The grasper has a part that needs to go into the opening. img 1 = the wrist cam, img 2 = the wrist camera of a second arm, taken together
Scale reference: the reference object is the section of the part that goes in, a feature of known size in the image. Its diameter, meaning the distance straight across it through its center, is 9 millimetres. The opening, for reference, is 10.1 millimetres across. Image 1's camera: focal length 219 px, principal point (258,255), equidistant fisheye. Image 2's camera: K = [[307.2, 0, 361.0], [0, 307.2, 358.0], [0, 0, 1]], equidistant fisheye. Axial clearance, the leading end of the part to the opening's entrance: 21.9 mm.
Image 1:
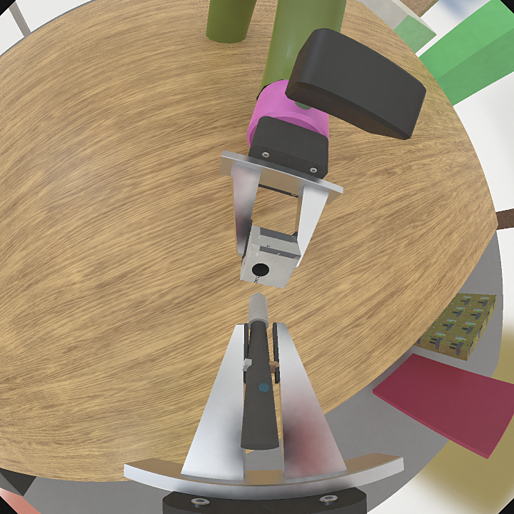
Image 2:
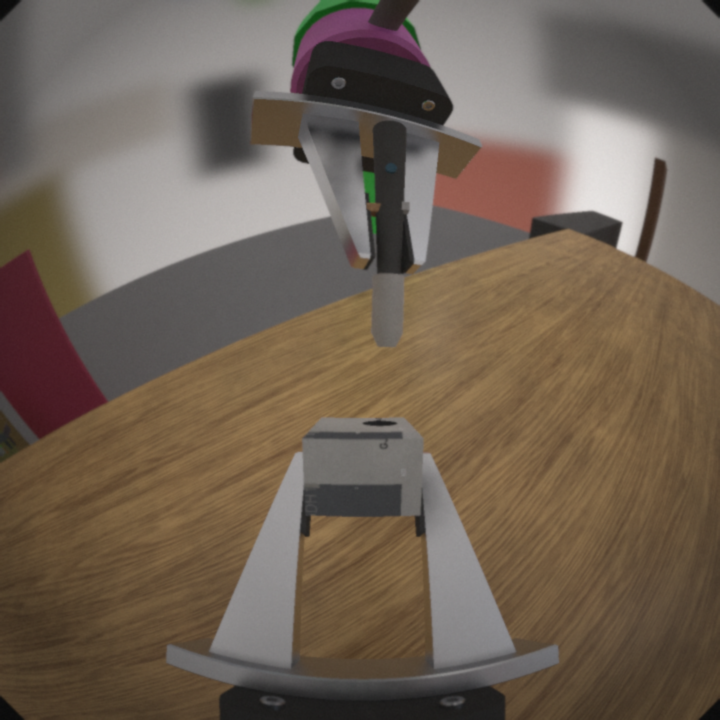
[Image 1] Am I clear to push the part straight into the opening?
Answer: Not yet. Tilt the part's rear end 8 degrees away from the camera, pivoting on its tip. Shift the part 1.6 mm right and 1.3 mm away from the camera. Then slide it straight in.
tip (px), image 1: (257,296)
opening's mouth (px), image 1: (260,270)
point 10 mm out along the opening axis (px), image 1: (260,281)
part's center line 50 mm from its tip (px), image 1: (259,387)
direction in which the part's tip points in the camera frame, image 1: [-0.01, -0.48, 0.88]
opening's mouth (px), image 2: (379,423)
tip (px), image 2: (386,346)
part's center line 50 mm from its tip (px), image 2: (389,183)
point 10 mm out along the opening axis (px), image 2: (380,388)
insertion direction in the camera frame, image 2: [0.00, 1.00, -0.05]
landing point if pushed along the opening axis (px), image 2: (386,423)
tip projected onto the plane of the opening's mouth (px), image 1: (257,268)

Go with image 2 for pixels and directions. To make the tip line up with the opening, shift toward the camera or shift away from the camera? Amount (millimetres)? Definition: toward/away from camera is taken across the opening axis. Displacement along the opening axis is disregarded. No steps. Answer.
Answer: away, 0.6 mm

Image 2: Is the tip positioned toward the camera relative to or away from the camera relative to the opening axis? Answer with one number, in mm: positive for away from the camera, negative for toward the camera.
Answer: -0.6
